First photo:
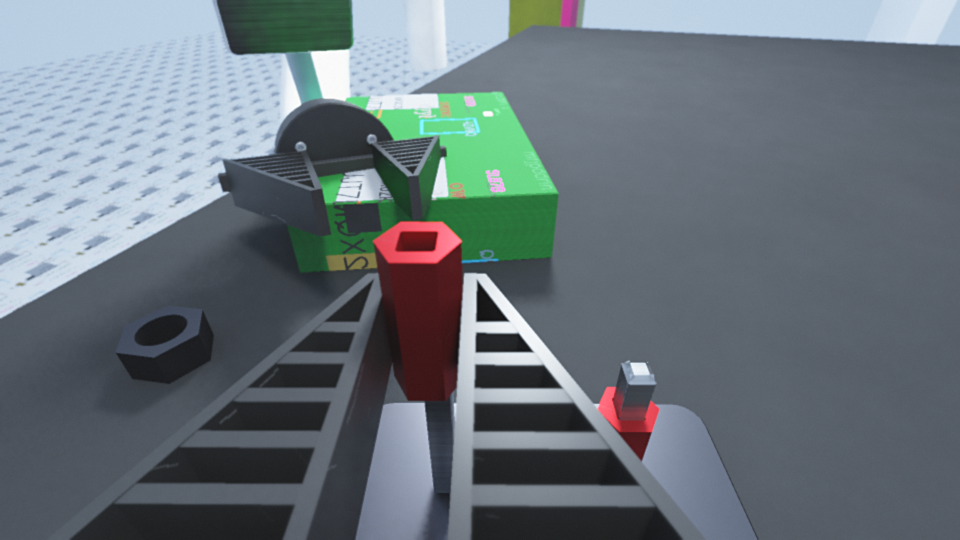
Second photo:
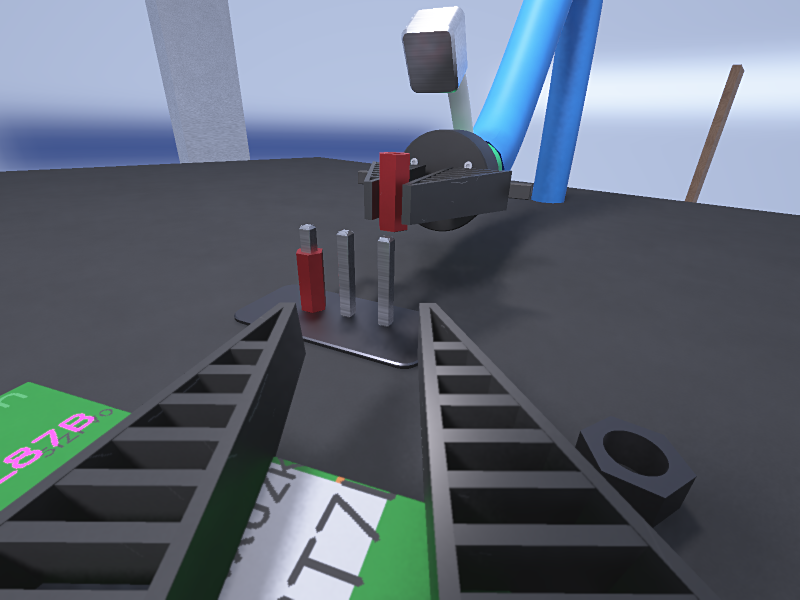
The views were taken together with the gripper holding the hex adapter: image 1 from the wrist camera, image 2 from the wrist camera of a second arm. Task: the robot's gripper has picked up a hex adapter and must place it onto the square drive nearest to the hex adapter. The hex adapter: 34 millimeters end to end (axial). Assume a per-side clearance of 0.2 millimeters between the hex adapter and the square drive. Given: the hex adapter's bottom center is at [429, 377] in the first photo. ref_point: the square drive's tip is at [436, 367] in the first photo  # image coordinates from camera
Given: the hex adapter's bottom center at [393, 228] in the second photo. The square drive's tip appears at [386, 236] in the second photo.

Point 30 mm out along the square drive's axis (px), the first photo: [428, 255]
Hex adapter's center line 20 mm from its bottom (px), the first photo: [423, 303]
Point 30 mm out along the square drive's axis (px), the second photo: [387, 169]
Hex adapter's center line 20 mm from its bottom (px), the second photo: [393, 185]
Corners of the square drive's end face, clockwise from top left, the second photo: [379, 237], [383, 234], [393, 236], [389, 238]
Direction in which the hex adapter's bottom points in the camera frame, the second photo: [-0.03, 0.90, 0.43]
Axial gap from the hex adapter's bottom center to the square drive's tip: 3.0 mm
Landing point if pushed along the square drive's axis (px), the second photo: [392, 234]
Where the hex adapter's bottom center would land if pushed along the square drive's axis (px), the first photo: [430, 386]
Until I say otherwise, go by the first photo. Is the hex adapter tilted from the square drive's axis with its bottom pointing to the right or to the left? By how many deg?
0 deg
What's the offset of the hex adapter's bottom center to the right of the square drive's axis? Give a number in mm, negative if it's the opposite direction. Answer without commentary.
-1.7
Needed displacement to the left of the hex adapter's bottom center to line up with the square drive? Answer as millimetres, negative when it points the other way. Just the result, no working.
-1.7
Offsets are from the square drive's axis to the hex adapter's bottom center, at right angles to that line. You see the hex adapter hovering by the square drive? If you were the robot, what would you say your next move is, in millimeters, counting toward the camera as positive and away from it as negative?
-5.2 mm
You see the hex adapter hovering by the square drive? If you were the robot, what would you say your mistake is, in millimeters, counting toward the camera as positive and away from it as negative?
+5.2 mm
